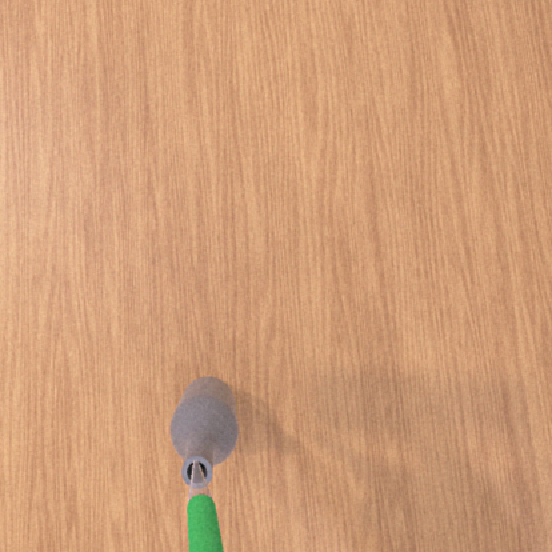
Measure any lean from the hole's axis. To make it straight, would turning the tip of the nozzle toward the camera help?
No

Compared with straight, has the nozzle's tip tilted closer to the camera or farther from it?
Closer to the camera.

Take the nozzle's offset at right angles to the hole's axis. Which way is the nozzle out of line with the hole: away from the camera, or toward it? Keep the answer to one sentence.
It is out of line toward the camera.

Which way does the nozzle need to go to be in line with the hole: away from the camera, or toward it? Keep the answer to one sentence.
It needs to go away from the camera.

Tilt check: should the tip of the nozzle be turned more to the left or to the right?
right

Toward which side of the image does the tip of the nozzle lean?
Left

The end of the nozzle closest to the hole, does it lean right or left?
It leans left.
